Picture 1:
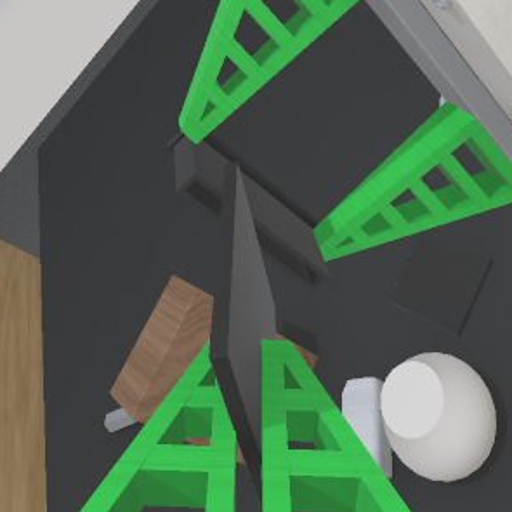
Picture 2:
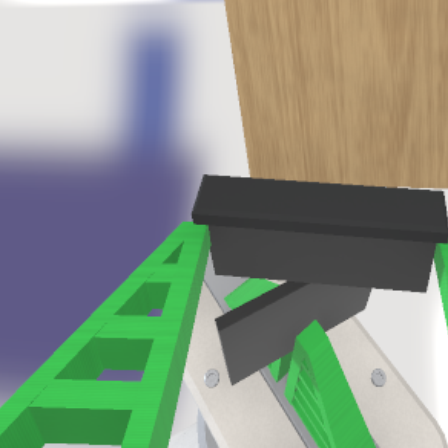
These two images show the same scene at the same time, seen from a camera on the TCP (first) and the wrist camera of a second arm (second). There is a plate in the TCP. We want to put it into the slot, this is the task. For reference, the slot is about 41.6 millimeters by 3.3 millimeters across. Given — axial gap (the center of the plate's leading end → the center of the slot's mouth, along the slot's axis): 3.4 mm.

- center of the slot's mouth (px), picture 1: (258, 237)
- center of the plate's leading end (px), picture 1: (251, 239)
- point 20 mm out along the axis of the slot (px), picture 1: (274, 302)
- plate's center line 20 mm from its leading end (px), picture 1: (250, 312)
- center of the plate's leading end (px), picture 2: (306, 277)
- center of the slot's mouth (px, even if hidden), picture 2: (320, 269)
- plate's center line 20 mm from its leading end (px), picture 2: (303, 309)
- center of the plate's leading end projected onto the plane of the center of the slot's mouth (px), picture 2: (305, 269)
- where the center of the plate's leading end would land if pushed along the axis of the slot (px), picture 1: (249, 229)
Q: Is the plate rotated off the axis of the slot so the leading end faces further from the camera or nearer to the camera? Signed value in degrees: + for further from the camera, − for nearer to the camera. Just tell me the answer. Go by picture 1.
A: -1
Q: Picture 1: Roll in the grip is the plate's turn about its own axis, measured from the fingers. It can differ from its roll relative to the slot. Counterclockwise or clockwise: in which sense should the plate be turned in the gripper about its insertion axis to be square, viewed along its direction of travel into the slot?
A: Clockwise
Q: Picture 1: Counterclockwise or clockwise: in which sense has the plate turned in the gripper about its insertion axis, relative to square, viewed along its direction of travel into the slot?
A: Counterclockwise
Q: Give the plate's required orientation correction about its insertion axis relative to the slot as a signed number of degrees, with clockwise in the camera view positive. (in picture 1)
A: -32°
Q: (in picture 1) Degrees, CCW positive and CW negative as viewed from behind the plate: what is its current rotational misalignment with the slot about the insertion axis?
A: -32°
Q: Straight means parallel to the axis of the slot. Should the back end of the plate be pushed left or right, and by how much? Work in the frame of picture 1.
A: Right, 9°
